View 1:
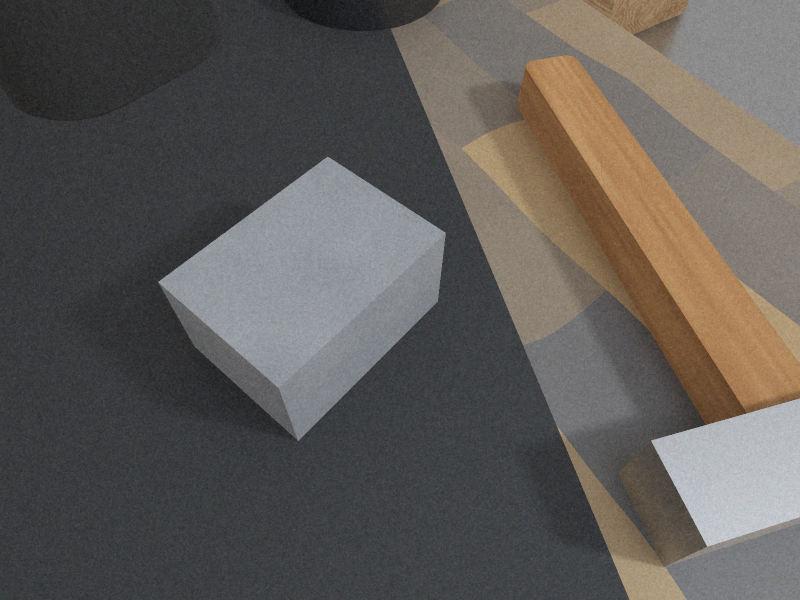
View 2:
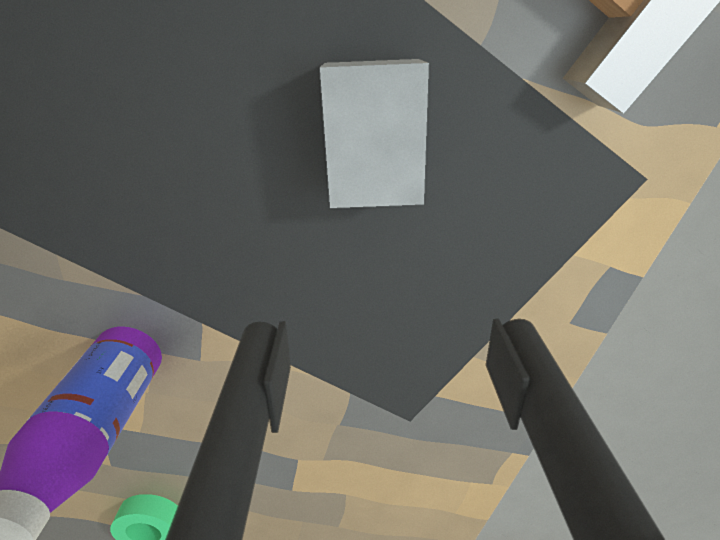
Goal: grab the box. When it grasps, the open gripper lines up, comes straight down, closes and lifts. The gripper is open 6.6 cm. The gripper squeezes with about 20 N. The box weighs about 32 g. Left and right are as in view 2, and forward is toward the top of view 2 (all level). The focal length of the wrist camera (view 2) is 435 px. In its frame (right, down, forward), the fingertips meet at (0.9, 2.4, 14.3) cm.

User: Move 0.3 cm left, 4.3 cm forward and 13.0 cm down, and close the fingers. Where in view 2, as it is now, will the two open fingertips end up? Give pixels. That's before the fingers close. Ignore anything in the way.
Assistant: (309, 132) and (430, 131)

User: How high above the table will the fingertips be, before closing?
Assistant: 1.2 cm

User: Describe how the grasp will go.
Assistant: It's held firmly, and lifts cleanly.
